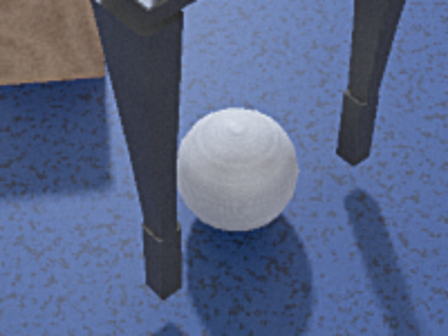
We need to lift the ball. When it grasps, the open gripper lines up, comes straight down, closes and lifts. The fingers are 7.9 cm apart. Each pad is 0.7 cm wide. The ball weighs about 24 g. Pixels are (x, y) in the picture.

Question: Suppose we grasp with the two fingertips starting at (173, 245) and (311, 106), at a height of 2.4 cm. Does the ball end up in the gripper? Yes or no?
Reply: Yes
